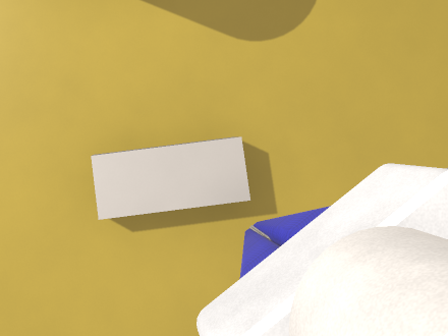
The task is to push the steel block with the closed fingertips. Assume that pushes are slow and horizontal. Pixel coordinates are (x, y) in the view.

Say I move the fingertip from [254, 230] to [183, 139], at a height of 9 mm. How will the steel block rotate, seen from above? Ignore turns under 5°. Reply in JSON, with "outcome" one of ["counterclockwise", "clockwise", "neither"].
{"outcome": "counterclockwise"}
